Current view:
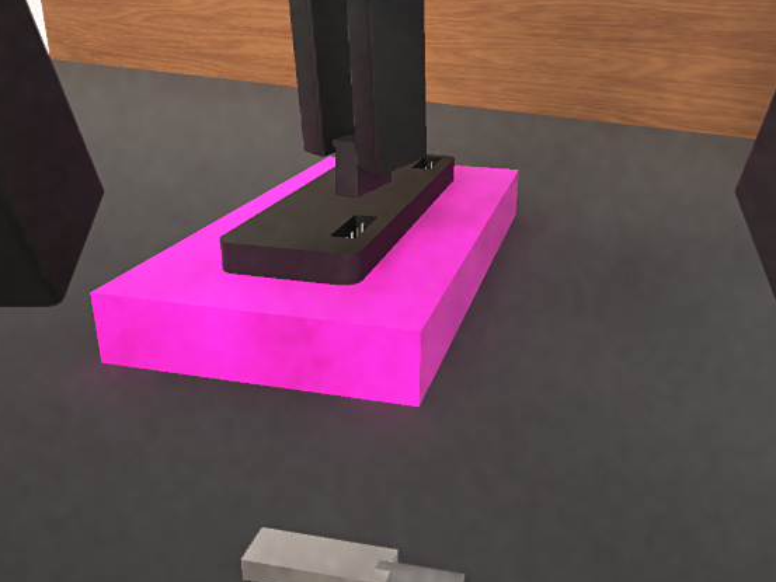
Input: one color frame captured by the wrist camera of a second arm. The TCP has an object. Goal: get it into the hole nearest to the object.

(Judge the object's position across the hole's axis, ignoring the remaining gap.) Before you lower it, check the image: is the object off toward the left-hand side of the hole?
No
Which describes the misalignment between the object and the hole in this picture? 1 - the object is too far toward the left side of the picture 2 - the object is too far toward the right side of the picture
2
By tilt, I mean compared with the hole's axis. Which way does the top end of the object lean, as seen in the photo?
Right
